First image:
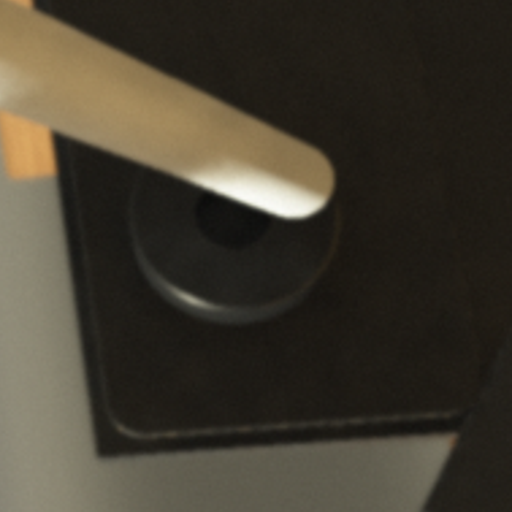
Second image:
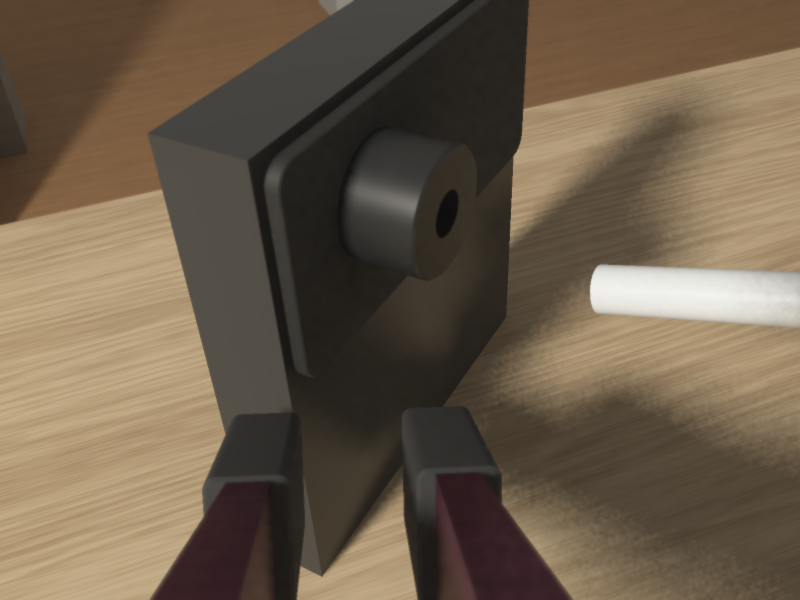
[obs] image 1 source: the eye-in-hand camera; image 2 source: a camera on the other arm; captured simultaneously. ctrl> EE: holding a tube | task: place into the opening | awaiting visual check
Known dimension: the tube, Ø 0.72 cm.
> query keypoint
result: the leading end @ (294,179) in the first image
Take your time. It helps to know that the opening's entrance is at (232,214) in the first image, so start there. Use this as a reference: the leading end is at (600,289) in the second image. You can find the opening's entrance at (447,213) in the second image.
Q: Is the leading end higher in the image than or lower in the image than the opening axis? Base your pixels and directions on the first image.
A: Lower

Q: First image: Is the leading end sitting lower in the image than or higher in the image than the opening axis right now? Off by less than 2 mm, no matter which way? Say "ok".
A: ok

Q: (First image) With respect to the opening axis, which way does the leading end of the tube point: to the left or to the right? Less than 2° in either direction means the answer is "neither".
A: Right

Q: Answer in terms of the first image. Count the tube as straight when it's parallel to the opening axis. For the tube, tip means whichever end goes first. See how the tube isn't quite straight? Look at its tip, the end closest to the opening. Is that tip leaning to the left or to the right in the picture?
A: Right

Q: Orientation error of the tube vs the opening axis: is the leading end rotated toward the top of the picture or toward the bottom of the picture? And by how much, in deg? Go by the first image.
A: Up, 2°

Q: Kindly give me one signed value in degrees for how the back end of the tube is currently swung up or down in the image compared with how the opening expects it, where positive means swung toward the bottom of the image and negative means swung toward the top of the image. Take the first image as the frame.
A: +2°
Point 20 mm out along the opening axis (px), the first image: (237,184)
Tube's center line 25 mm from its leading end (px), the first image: (219,147)
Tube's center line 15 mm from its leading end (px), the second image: (705,294)
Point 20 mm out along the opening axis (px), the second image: (570,247)
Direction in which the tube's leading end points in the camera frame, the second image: [-0.81, -0.06, 0.58]
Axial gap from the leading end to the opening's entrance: 0.0254 m
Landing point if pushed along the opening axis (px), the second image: (444,243)
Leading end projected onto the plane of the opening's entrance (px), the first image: (281,219)

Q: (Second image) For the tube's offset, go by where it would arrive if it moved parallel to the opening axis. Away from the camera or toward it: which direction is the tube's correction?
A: Toward the camera.

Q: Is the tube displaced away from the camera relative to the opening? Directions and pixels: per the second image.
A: Yes

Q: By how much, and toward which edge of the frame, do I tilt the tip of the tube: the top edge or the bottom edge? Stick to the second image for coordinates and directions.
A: 13° toward the top edge

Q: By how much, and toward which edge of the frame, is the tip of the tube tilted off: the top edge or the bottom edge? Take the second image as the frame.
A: 13° toward the bottom edge
